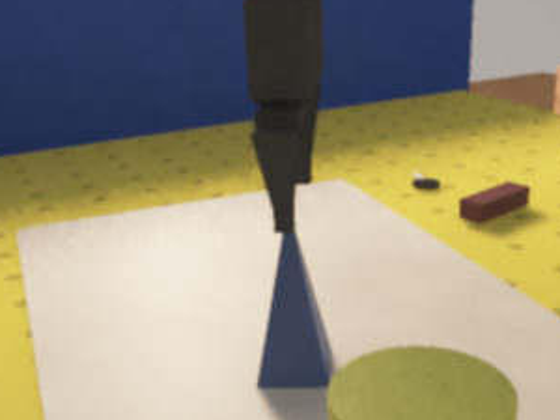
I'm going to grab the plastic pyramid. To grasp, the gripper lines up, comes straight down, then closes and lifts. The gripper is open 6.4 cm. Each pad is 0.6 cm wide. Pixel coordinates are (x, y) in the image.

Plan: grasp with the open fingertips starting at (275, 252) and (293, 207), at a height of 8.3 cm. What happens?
It's held firmly, and lifts cleanly.
